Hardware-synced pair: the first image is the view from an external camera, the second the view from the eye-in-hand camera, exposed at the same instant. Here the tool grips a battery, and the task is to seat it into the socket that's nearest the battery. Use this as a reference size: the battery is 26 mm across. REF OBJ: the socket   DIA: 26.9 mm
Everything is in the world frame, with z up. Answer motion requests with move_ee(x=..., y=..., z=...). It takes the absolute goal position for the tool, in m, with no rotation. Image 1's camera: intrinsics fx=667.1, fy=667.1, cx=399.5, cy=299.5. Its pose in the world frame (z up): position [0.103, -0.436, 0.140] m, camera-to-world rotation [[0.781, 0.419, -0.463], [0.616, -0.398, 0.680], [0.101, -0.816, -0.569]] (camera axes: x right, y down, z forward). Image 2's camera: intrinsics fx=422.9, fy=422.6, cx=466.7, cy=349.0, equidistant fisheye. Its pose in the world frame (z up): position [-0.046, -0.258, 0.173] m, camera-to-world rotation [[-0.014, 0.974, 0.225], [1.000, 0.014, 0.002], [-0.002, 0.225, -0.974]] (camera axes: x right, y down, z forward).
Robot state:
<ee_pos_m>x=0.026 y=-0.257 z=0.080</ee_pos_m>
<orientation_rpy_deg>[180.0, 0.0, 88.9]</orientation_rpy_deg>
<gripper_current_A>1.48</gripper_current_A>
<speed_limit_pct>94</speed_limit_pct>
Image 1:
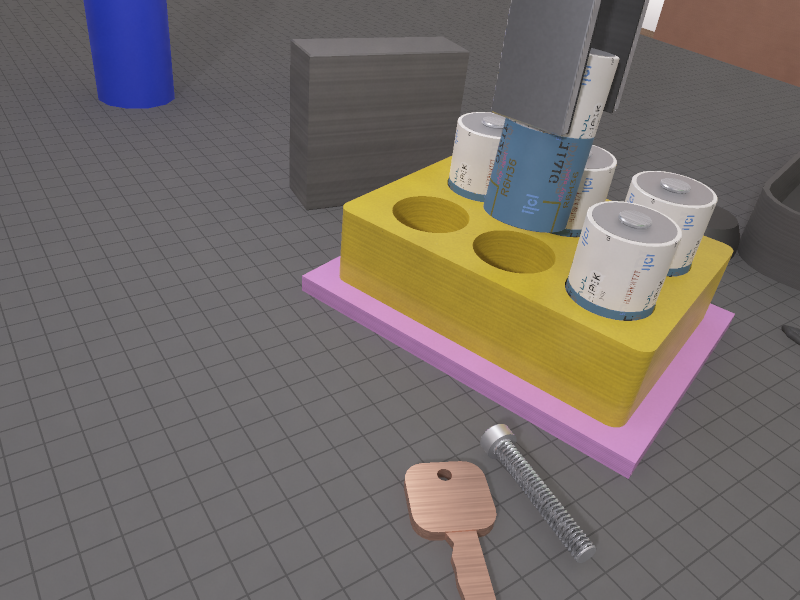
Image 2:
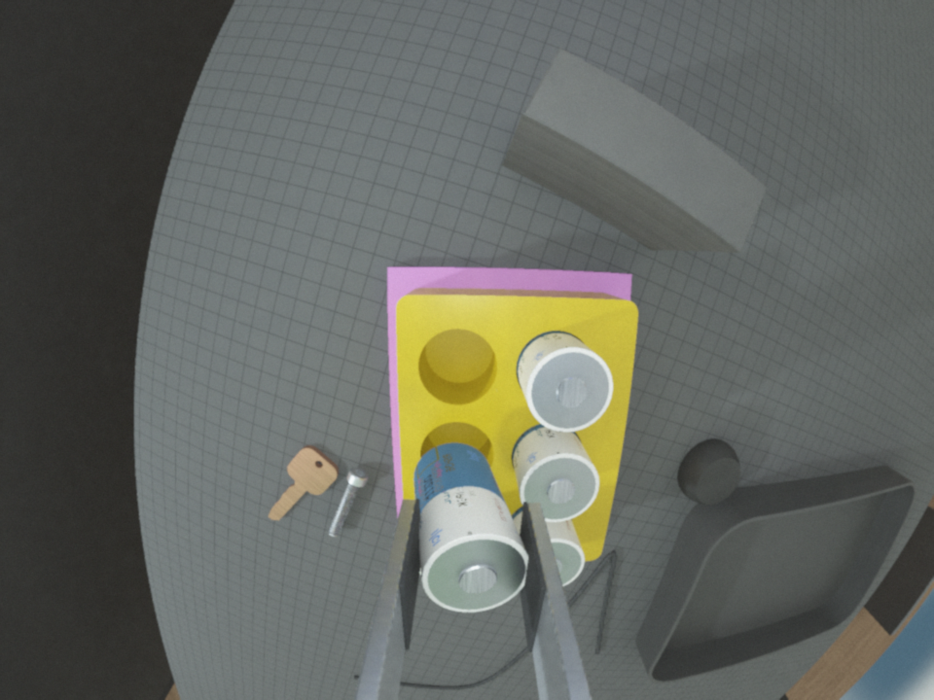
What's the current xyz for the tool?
x=0.026 y=-0.257 z=0.080
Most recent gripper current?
1.48 A
